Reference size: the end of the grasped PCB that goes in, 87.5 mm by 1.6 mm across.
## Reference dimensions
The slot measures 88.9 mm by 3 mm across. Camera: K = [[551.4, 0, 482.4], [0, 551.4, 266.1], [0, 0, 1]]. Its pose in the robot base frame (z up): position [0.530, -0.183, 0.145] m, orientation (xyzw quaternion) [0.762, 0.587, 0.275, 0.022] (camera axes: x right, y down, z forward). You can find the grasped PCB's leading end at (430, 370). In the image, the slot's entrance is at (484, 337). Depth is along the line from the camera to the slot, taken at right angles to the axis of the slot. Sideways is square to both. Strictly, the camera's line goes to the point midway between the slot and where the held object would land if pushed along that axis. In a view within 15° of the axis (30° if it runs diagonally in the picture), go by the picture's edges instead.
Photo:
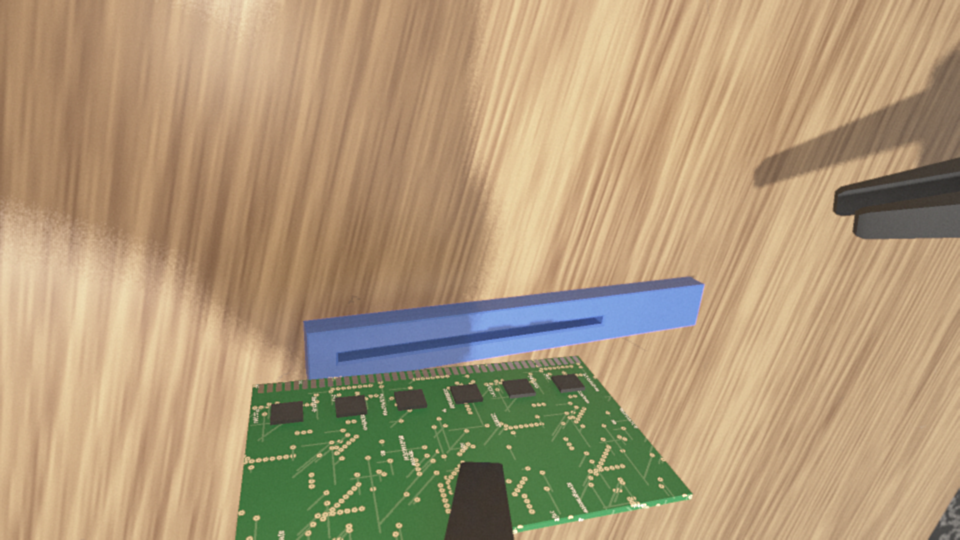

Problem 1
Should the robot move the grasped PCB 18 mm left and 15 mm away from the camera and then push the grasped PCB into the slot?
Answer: Not yet. That move goes the wrong way. Swing the grasped PCB's tail end 6° right, pivoting on its leading end. Shift the grasped PCB 18 mm right and 15 mm away from the camera. Then push it straight in.
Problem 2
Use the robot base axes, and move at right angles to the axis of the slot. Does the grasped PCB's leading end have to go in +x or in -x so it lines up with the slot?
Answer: +x
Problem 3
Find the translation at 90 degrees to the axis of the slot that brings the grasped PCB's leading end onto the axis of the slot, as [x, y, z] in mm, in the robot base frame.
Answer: [8.0, 21.9, 0.0]
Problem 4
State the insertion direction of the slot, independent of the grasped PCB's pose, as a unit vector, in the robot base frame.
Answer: [0.00, 0.00, -1.00]
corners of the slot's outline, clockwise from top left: (341, 353), (602, 317), (601, 324), (341, 363)
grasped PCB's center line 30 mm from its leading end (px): (459, 447)
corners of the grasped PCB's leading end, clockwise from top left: (262, 383), (571, 355), (570, 360), (262, 388)
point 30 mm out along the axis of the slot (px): (529, 390)
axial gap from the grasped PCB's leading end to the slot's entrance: 17 mm
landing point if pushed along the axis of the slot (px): (412, 341)
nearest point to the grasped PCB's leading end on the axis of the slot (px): (507, 364)
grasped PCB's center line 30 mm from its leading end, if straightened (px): (472, 440)
